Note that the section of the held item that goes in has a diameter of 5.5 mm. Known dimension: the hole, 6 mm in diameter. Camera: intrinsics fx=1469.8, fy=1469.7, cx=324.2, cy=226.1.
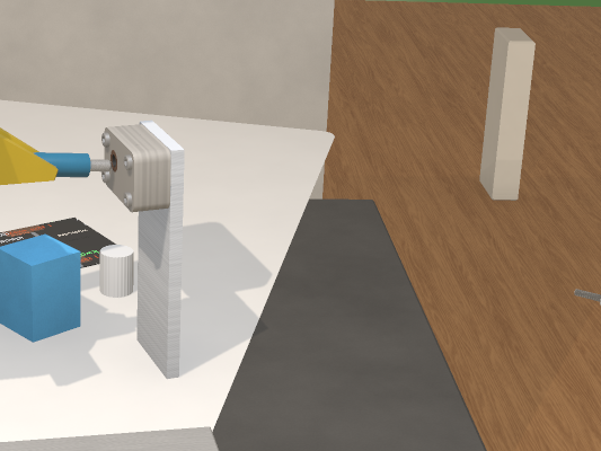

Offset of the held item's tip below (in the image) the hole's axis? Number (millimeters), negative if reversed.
2.0
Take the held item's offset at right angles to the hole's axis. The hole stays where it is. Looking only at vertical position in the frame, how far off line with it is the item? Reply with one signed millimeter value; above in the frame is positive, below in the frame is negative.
-2.0 mm
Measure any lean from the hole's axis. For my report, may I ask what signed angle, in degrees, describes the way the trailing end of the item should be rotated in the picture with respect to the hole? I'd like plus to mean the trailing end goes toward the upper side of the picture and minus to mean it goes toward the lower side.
-6.1°
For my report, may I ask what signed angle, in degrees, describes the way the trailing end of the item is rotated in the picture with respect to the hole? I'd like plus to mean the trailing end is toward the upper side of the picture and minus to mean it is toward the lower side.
+6.1°
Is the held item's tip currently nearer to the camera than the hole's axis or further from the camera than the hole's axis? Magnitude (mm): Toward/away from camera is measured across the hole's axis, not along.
Further, 0.6 mm
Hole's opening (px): (114, 161)
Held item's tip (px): (110, 165)
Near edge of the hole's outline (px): (115, 160)
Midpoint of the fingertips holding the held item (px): (51, 168)
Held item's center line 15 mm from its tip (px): (78, 165)
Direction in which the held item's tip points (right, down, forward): [0.89, 0.00, 0.45]
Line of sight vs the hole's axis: 73.3°
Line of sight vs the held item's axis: 71.6°
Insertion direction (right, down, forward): [0.90, -0.11, 0.42]
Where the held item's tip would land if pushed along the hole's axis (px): (114, 165)
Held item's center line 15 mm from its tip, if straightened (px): (78, 168)
